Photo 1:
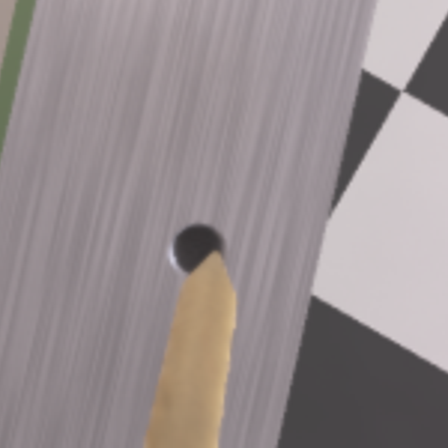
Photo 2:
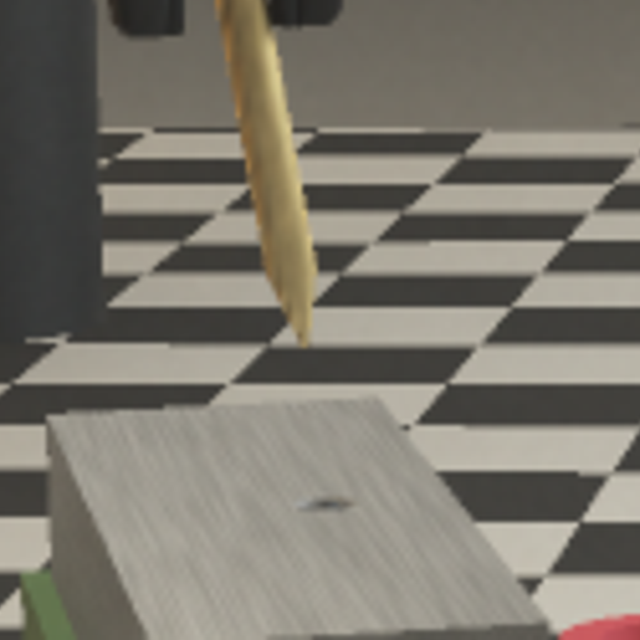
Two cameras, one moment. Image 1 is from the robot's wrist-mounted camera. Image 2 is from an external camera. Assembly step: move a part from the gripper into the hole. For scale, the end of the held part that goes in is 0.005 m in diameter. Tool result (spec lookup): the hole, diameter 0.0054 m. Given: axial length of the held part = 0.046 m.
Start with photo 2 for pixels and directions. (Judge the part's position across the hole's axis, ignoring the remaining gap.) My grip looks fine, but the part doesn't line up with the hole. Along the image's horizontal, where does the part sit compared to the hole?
To the left of it.

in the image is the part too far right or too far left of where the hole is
too far left

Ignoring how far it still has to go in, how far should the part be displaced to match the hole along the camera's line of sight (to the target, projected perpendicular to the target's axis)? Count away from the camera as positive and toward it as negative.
-7 mm

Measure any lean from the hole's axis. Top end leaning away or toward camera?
toward

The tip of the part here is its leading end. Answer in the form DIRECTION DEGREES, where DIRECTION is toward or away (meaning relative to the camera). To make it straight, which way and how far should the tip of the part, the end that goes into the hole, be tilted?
toward 5
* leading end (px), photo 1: (216, 255)
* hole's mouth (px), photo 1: (198, 252)
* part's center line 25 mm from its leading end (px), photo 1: (182, 438)
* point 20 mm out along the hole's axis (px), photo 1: (212, 363)
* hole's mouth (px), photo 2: (325, 503)
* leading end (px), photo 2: (305, 346)
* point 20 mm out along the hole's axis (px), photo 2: (319, 298)
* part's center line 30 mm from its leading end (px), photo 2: (250, 51)
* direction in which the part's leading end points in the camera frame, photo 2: [0.18, 0.98, 0.11]
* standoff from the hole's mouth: 14 mm
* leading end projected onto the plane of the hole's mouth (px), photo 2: (309, 490)
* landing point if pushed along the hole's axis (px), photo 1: (205, 190)
